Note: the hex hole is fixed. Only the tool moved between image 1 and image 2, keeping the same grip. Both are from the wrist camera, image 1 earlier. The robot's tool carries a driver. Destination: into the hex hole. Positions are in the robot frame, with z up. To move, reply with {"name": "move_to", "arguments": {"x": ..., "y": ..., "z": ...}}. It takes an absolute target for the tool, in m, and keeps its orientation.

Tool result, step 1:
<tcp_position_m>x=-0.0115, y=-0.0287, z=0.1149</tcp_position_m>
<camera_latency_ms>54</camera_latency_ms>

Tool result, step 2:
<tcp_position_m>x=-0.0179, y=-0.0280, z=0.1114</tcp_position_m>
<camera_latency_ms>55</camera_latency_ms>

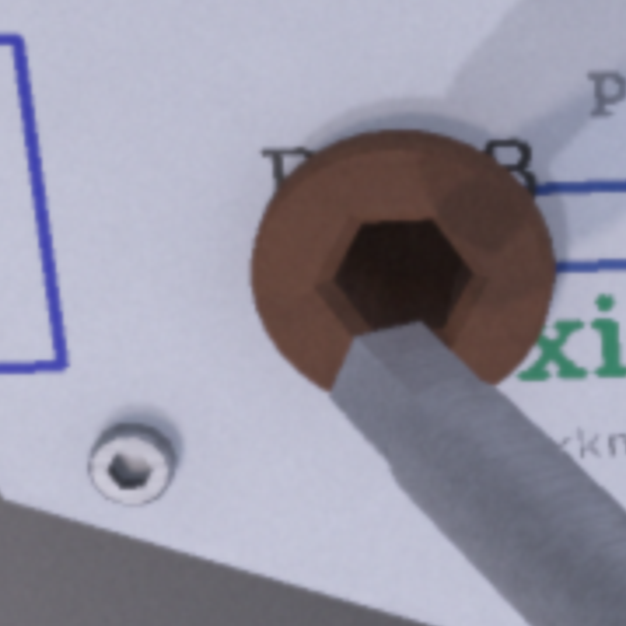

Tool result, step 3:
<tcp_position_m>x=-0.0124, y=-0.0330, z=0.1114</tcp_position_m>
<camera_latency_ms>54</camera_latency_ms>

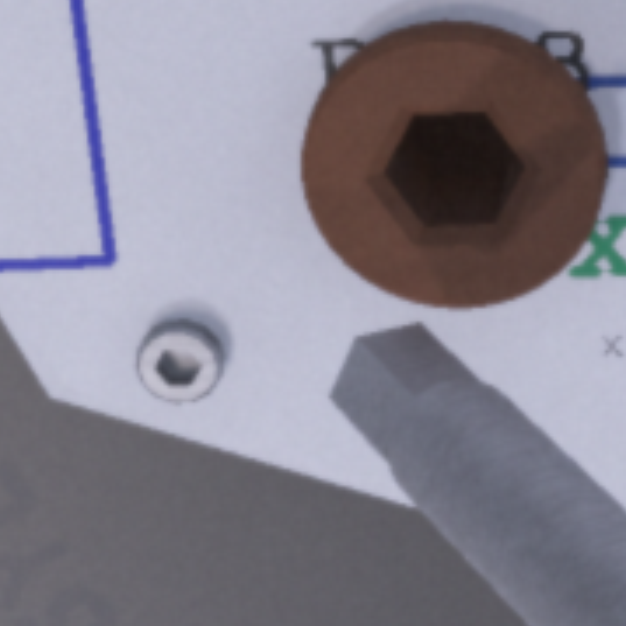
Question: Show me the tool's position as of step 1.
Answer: x=-0.0115, y=-0.0287, z=0.1149
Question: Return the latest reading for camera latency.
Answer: 54 ms
